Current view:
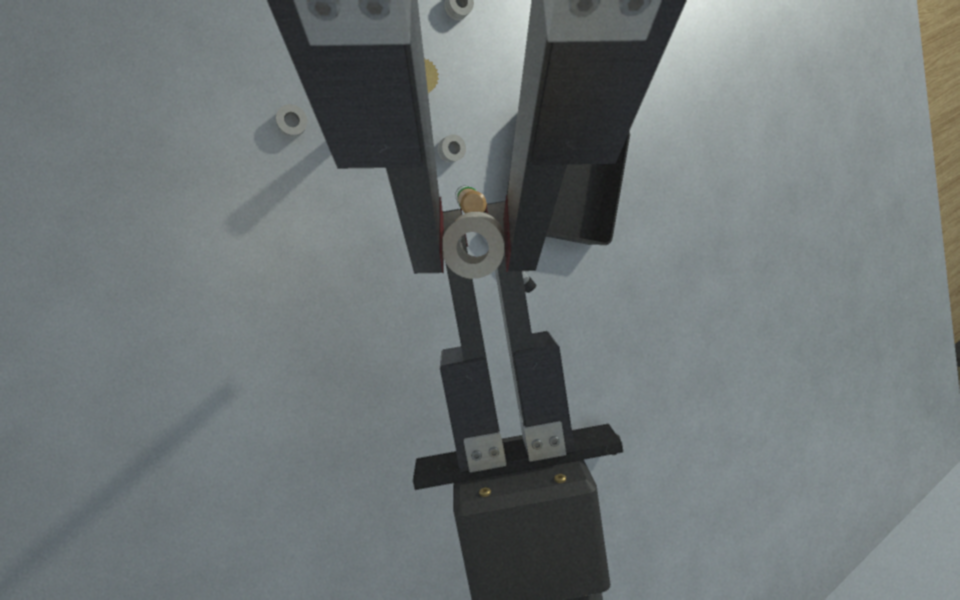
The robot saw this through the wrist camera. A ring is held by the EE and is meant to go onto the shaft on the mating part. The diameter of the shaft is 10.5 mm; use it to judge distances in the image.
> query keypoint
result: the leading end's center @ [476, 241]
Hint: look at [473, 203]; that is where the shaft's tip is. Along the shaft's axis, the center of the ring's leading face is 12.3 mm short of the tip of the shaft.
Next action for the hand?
Tilt the ring's back end 9° right and 5° up in the image, pivoting on its leading end. Shift the ring 14 mm up in the image. Then push it straight on.

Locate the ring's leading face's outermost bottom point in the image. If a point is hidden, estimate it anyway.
[476, 270]

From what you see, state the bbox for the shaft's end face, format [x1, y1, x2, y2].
[463, 193, 483, 214]

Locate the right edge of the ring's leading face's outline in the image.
[505, 242]

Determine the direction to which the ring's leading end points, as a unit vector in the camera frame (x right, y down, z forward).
[0.11, -0.31, 0.95]

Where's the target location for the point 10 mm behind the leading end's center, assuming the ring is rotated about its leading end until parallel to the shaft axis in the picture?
[477, 244]

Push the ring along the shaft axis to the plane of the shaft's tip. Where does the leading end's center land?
[474, 237]

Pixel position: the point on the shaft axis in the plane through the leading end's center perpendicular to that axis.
[474, 205]
